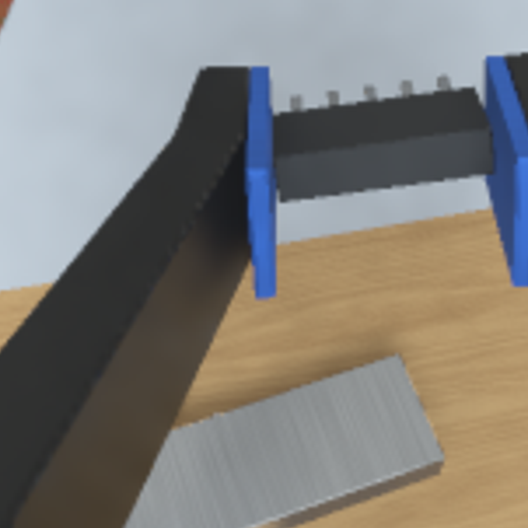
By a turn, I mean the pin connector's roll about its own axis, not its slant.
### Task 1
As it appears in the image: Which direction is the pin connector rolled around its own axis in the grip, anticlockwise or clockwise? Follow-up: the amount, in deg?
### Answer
5° anticlockwise
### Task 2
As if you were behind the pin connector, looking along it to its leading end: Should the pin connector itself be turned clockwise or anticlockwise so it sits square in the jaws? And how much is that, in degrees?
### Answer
5° clockwise
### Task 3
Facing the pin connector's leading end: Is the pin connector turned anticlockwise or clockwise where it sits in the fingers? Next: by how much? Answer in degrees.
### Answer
5° clockwise
